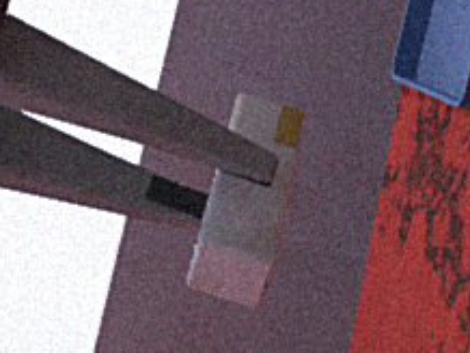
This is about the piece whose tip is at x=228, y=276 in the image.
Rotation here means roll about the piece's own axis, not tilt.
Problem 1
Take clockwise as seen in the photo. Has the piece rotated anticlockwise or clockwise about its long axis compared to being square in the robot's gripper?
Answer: Anticlockwise
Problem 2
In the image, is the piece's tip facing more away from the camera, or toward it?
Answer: Toward
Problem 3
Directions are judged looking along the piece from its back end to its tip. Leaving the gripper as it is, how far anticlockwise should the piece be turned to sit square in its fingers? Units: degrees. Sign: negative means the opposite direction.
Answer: 5
